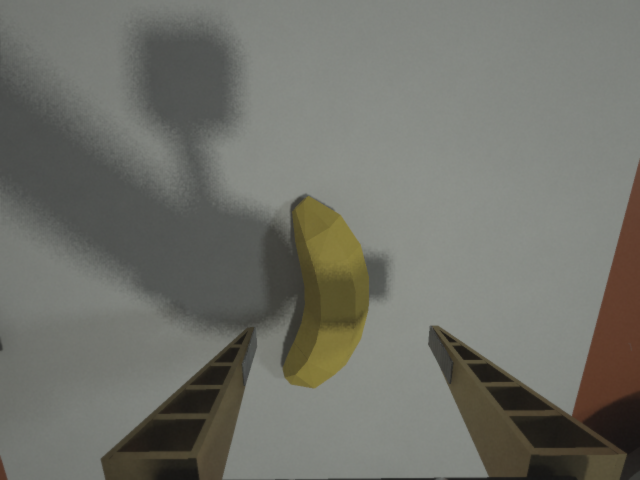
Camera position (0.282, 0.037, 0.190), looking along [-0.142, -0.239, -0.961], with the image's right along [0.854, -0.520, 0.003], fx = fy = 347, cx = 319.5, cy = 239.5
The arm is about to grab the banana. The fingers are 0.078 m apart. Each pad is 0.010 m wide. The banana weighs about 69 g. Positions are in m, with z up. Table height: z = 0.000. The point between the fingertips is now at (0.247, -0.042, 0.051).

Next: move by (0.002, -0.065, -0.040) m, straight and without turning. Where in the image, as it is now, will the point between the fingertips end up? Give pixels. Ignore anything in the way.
(395, 378)

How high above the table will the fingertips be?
0.010 m

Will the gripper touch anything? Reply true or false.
true

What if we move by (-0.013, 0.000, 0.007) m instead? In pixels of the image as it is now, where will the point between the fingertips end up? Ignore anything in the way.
(318, 357)

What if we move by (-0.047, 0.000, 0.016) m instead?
(251, 405)

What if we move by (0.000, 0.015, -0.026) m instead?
(324, 286)

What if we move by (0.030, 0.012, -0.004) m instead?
(386, 279)
